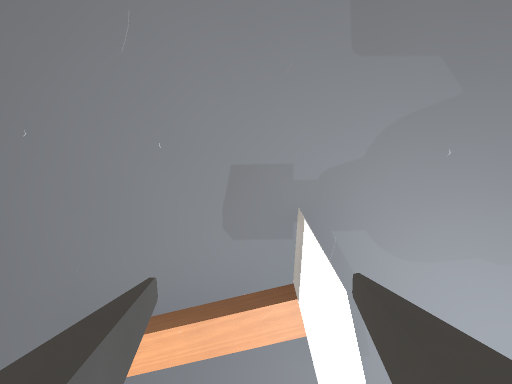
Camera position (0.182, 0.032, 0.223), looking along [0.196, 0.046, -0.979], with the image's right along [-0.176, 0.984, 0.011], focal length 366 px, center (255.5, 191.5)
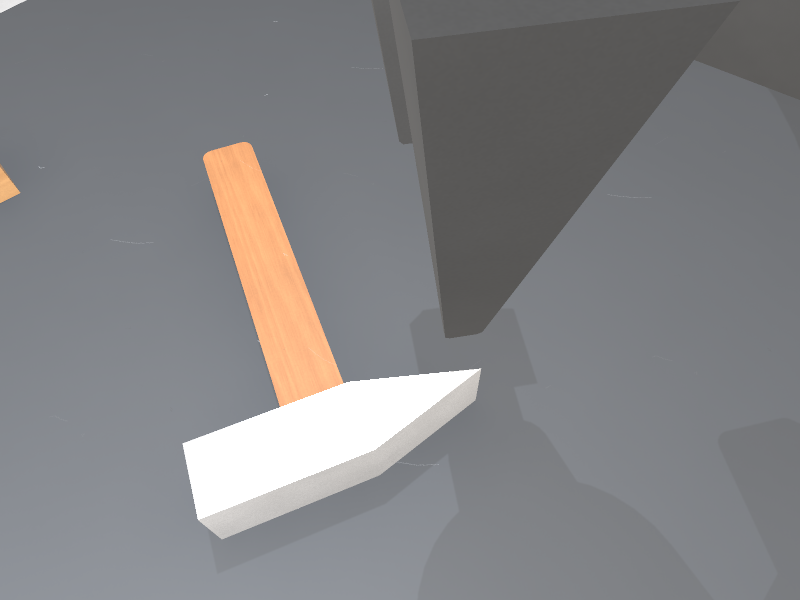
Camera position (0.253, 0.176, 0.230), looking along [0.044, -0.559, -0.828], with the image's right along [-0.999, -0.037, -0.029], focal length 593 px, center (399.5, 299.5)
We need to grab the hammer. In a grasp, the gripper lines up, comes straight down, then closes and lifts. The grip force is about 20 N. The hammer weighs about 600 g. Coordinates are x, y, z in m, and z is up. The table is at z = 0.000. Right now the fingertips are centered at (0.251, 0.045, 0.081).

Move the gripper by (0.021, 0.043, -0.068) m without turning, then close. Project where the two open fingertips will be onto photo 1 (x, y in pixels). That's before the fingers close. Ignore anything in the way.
(250, 279) and (382, 276)

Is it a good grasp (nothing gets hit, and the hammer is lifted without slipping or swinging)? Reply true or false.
true

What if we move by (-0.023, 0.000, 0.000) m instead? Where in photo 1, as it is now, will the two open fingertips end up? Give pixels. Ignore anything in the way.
(164, 236) and (365, 232)

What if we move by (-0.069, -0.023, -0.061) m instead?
(159, 113) and (310, 111)

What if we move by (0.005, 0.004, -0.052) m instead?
(186, 254) and (332, 251)
